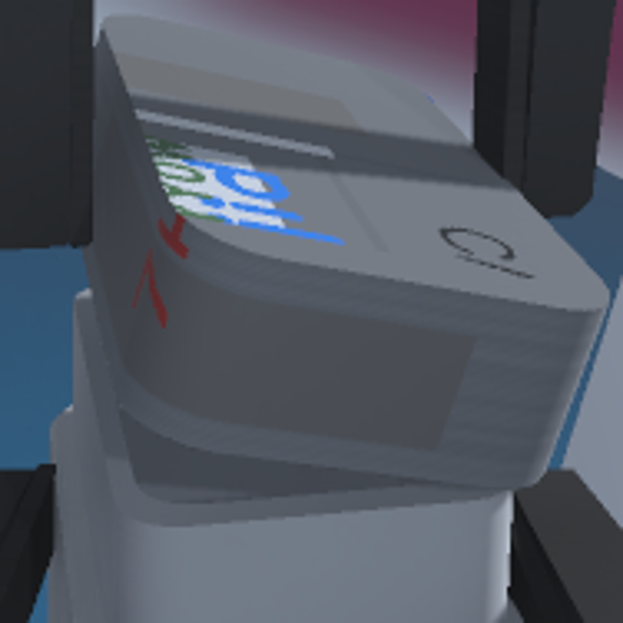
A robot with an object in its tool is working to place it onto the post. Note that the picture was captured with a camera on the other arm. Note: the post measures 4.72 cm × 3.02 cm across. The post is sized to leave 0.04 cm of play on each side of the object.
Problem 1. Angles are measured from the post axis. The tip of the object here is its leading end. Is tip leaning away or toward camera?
away

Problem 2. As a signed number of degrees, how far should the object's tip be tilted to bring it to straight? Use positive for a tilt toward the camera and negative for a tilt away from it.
+4°

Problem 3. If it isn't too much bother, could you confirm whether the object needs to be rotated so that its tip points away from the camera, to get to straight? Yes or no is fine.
No

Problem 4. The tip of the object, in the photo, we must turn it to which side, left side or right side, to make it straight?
right

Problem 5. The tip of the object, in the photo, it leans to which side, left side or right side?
left

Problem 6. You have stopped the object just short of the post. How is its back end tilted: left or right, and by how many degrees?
Right, 15°

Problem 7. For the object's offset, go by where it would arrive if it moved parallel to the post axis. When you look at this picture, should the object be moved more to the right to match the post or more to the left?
left

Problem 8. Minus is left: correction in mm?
-0.6 mm

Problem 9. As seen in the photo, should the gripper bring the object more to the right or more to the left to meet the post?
It should bring it more to the left.

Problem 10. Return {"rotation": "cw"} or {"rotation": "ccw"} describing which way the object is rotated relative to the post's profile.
{"rotation": "ccw"}

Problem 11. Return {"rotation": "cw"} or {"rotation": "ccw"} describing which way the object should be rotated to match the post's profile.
{"rotation": "cw"}

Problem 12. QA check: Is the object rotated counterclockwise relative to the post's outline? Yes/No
Yes
